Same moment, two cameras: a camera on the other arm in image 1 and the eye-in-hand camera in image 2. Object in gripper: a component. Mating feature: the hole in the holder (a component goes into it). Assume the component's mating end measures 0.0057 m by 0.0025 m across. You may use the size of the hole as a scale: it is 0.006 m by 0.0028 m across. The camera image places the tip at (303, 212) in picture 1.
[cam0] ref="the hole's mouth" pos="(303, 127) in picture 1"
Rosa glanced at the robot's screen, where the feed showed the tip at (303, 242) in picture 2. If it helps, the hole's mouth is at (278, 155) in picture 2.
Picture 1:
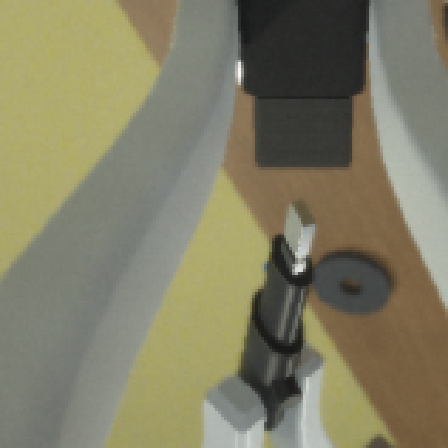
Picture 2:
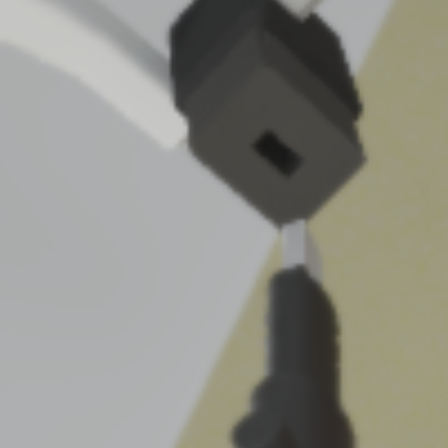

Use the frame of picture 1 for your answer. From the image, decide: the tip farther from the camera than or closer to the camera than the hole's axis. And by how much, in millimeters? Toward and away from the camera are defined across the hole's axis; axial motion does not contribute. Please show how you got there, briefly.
Picture 1: tip at (303, 212), hole at (303, 127)
Picture 2: tip at (303, 242), hole at (278, 155)
Let g be the gap along the axis, d the offset away from picture 1's camera, and s the offset to the right in picture 1
s ≈ 0.0 mm
In picture 1 it looks 14.3 mm out along the axis: 0.72 g - 0.69 d = 14.3
In picture 2 it looks 9.5 mm out along the axis: 0.41 g + 0.75 d - 0.53 s = 9.5
Solving: g = 21.0 mm, d = 1.2 mm
So: 1.2 mm farther
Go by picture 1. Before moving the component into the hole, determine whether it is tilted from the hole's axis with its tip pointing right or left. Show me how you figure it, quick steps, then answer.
Tip at (303, 212)
50 mm back along its center line: (265, 373)
If it were straight, that would be at (303, 379)
The difference has a component of 38.1 px left
At about 4.94 px/mm, that's 38.1 / 4.94 = 7.7 mm
Its tail end leans asin(7.7 / 50) = 9° that way, so its tip points right
So: Right
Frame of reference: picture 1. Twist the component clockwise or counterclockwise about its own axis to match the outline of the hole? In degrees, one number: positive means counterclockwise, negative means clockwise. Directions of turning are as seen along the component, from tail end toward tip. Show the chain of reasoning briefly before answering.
Across its tip, its midline runs from (296, 214) to (309, 210)
Matched to the hole, that would run from (295, 211) to (310, 213)
So it's rolled about 24° clockwise
So: 24
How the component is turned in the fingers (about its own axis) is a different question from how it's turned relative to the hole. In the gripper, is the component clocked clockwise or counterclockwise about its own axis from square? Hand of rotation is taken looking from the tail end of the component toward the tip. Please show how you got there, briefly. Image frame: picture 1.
Across its tip, its midline runs from (296, 214) to (309, 210)
Square in the fingers, that would run from (298, 216) to (308, 209)
So it's rolled about 22° counterclockwise
So: Counterclockwise
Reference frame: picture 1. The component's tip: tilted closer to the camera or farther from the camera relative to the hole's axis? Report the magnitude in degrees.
1° closer
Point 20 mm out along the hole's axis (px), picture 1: (303, 214)
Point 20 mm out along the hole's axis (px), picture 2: (294, 231)
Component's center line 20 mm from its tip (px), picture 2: (303, 357)
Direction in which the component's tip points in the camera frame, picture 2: [-0.01, -0.74, 0.68]
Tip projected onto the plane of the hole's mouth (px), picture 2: (286, 161)
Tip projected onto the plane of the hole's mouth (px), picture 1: (303, 122)
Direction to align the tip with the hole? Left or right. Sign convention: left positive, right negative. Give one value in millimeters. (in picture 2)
0.7
